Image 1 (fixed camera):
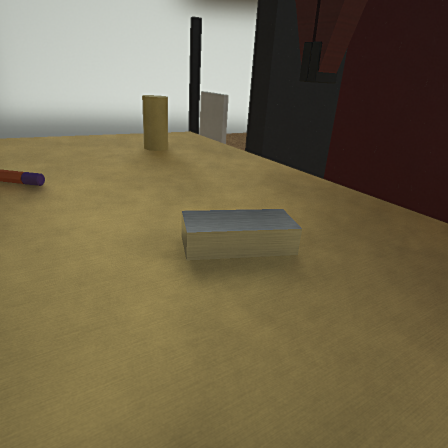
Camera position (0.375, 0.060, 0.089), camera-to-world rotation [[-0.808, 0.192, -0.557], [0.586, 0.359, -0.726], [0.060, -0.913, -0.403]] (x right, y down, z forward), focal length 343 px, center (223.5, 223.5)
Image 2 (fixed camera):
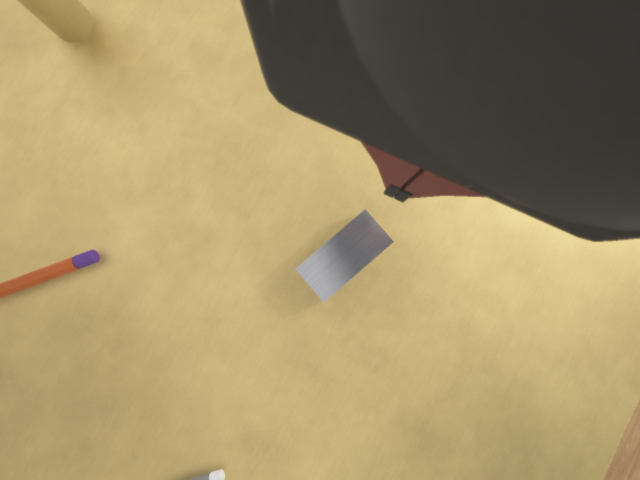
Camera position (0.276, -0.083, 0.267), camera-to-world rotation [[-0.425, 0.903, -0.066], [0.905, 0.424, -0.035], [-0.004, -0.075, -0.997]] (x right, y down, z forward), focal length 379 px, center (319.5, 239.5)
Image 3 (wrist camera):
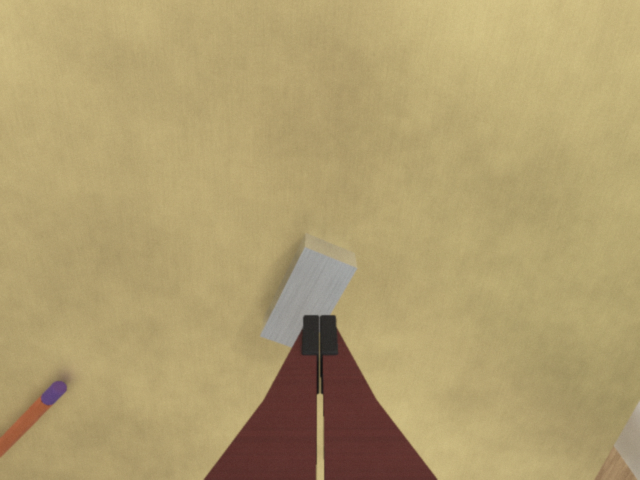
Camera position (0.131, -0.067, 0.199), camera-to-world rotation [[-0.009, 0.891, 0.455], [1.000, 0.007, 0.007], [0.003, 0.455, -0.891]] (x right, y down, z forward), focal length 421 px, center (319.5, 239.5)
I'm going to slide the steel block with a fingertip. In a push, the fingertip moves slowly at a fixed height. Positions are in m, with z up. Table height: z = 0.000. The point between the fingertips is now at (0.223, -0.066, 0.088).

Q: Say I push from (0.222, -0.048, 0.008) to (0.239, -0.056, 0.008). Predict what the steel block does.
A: It slides along with almost no turn.
